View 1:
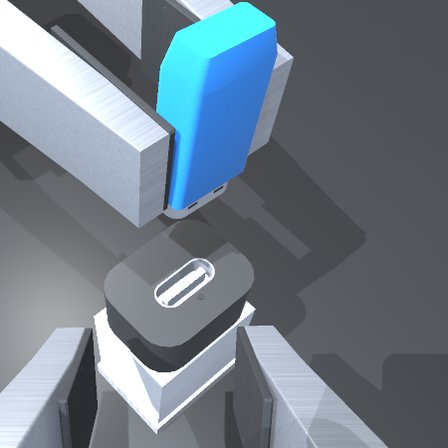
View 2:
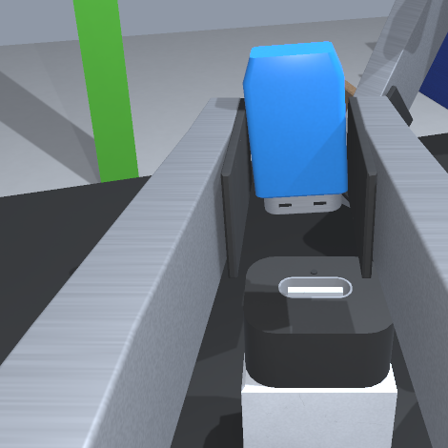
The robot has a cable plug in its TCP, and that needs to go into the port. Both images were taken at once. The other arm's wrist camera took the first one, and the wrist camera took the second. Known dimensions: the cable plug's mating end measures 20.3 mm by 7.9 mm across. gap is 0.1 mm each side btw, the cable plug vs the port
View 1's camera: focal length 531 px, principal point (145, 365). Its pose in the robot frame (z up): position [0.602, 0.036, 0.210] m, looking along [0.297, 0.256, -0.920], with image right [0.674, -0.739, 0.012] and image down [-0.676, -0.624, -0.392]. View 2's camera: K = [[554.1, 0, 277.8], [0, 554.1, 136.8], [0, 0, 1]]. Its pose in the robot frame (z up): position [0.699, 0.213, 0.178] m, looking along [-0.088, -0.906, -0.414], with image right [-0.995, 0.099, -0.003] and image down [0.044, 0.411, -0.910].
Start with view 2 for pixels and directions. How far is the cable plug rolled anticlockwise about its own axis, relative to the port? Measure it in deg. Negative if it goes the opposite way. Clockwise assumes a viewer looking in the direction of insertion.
-1
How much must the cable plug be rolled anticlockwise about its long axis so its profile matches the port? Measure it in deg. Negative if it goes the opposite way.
1
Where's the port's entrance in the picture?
(315, 287)
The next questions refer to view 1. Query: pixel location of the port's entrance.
(184, 282)
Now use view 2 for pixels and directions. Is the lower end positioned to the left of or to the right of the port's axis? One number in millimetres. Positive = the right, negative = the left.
-4
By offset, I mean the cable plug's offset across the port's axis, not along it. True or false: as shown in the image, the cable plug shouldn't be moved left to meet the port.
True
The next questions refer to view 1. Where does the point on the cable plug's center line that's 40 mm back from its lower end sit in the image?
(223, 42)
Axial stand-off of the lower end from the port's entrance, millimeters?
31 mm
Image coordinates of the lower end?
(193, 196)
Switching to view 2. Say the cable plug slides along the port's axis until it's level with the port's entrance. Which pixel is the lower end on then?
(301, 298)
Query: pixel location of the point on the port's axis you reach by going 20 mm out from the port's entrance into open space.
(317, 230)
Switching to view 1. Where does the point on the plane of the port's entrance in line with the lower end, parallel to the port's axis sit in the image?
(184, 264)
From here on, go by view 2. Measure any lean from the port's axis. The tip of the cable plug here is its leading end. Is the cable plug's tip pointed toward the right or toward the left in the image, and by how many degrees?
Toward the right, 4°
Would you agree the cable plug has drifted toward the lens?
Yes
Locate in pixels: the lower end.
(303, 205)
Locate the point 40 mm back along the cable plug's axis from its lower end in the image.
(292, 59)
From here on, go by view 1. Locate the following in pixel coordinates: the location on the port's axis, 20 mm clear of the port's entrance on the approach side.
(190, 243)
